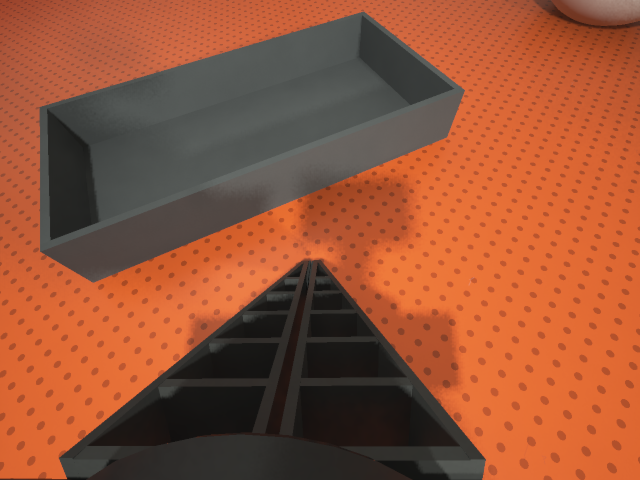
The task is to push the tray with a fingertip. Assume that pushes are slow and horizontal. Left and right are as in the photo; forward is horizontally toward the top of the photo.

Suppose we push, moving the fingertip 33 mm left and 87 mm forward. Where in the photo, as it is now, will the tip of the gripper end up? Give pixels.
(260, 144)

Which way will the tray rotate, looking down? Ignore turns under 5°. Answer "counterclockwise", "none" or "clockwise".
none
